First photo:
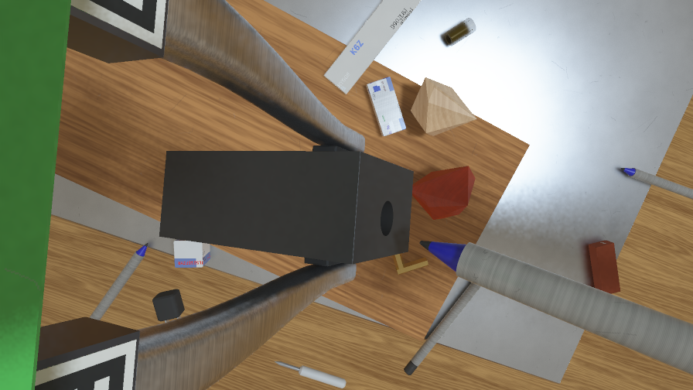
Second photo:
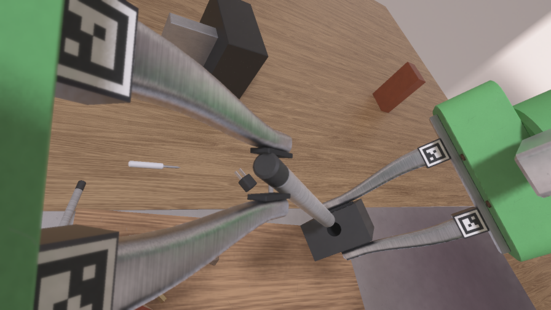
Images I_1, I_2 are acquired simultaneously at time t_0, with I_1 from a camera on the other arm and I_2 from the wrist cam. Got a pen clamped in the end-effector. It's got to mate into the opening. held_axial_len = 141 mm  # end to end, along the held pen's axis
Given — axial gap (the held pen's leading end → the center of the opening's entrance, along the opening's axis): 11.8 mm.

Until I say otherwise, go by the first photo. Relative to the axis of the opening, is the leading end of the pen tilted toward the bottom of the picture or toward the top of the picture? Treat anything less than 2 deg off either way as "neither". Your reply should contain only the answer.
Up
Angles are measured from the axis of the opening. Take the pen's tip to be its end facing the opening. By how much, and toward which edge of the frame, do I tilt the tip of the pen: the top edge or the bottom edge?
15° toward the bottom edge
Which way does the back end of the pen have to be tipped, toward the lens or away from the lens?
Away from the lens
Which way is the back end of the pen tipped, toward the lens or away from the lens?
Toward the lens
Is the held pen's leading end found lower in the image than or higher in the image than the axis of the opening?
Lower
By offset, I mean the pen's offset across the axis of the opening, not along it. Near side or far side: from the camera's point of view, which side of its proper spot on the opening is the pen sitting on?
Near side
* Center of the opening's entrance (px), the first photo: (387, 218)
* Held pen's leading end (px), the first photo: (420, 242)
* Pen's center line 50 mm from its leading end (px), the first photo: (613, 318)
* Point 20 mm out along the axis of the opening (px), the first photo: (450, 223)
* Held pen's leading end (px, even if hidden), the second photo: (330, 222)
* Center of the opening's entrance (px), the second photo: (334, 229)
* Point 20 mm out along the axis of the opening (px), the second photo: (330, 233)
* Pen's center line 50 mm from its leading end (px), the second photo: (317, 210)
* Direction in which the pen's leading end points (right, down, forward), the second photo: [0.32, 0.34, 0.88]
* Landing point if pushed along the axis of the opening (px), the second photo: (333, 220)
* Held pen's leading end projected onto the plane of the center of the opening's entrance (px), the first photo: (383, 238)
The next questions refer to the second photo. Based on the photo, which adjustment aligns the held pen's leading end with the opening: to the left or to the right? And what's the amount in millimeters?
Right, 0.6 mm
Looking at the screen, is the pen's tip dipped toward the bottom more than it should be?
Yes
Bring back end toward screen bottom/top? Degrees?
Toward screen bottom, 15°
